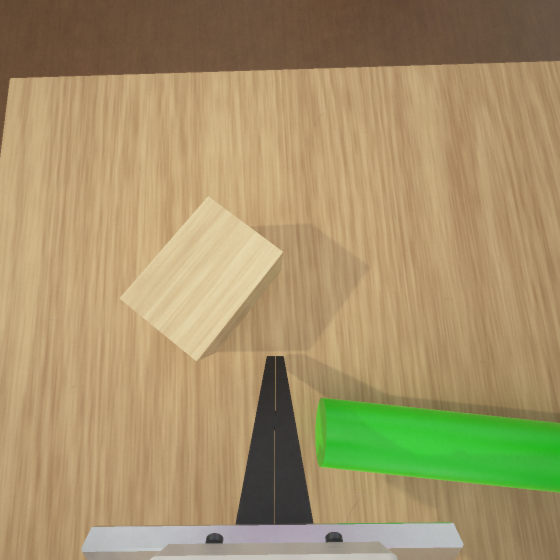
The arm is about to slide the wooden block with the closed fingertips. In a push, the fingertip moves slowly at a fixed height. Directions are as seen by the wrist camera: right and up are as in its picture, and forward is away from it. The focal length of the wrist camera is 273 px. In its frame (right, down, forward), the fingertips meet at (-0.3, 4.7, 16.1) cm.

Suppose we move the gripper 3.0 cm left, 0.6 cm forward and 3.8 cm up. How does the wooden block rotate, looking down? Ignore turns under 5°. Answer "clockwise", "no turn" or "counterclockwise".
no turn

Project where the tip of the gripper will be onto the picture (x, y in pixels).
(226, 295)

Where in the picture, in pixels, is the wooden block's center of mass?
(213, 282)

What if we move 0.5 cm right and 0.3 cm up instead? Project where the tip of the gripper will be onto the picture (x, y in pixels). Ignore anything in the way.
(283, 355)
